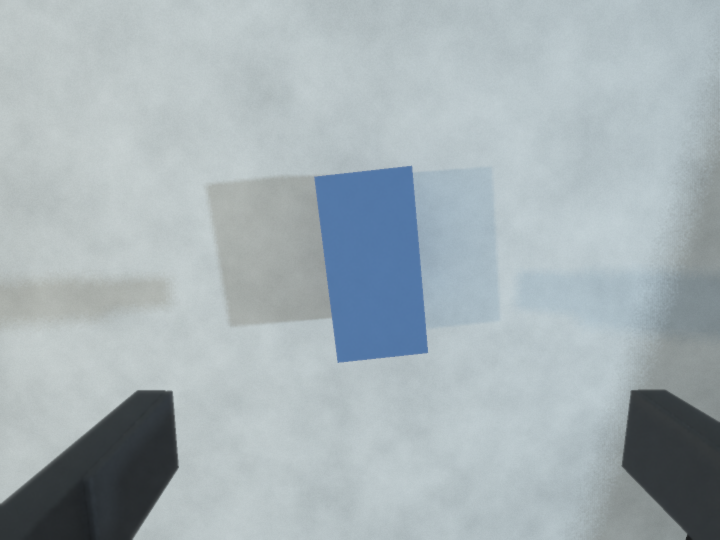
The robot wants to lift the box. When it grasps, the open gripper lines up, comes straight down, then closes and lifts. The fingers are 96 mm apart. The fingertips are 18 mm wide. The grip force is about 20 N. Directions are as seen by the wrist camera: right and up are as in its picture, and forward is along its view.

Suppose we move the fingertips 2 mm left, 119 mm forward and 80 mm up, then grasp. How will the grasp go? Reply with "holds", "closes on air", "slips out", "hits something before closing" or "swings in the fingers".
holds

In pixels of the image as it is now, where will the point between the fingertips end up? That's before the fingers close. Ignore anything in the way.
(374, 177)
